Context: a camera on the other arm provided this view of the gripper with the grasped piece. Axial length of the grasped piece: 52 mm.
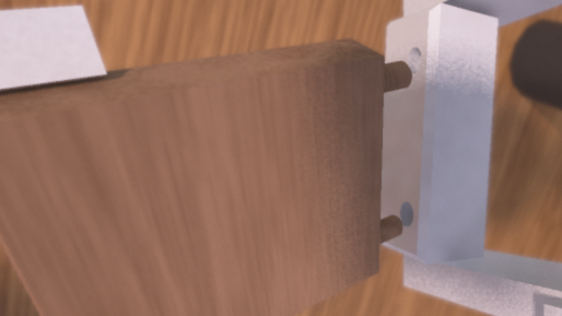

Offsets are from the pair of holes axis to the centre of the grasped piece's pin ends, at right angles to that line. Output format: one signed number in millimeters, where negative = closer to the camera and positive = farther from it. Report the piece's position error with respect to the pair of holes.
-8.6
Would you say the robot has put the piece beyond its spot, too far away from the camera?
No
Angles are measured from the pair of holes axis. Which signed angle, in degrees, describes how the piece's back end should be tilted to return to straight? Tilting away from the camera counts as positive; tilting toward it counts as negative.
+4°
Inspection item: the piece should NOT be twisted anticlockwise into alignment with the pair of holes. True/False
False
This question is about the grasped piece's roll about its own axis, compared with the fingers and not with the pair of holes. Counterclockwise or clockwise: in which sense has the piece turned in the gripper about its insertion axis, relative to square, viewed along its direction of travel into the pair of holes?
Clockwise
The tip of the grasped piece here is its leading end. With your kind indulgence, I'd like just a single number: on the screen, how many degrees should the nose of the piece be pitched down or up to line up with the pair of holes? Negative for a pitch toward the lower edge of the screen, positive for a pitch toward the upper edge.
-17°
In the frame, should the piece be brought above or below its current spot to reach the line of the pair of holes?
Above
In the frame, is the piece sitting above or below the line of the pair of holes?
Below
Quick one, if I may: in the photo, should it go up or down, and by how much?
Up, 3.4 mm
